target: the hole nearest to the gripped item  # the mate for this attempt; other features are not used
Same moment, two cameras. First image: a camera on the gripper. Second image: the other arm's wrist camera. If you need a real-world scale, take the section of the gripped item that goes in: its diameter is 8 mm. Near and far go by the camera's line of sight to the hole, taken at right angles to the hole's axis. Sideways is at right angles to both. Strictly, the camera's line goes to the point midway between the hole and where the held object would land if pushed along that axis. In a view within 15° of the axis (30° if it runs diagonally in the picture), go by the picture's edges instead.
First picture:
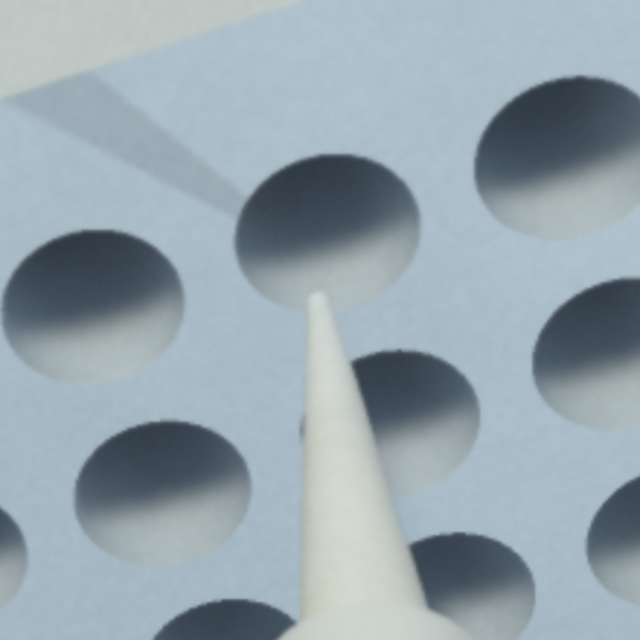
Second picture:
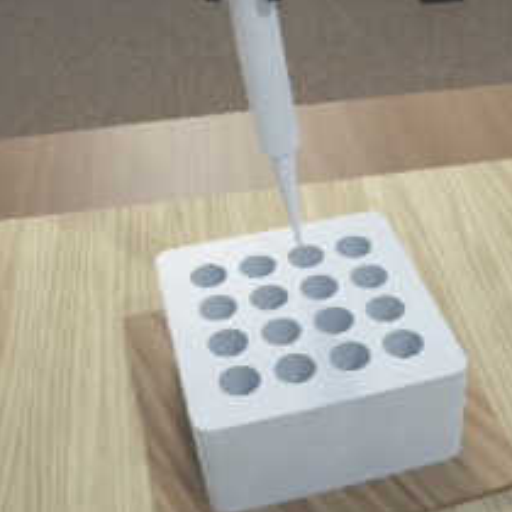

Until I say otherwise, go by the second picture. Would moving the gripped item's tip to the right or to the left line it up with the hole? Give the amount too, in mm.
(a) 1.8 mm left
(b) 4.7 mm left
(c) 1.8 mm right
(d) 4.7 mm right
c
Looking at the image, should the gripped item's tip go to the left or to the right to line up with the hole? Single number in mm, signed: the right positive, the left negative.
1.8
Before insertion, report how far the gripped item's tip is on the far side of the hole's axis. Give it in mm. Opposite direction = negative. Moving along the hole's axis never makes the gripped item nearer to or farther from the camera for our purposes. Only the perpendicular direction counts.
-1.3
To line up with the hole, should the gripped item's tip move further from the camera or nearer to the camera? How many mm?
1.3 mm further
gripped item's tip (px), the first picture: [318, 303]
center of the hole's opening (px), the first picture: [327, 234]
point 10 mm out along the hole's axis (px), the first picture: [357, 316]
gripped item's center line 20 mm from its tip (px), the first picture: [345, 486]
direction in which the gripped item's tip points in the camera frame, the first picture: [0.10, -0.44, 0.89]
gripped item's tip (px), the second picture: [299, 244]
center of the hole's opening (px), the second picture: [306, 256]
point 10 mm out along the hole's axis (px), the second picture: [304, 232]
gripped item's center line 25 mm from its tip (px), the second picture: [286, 181]
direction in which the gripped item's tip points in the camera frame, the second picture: [0.10, 0.84, 0.53]
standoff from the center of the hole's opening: 6.1 mm
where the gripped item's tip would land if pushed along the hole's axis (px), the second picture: [300, 258]
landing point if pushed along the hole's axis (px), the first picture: [301, 254]
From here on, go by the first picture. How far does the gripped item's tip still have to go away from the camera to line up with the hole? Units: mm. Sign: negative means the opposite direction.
-0.8
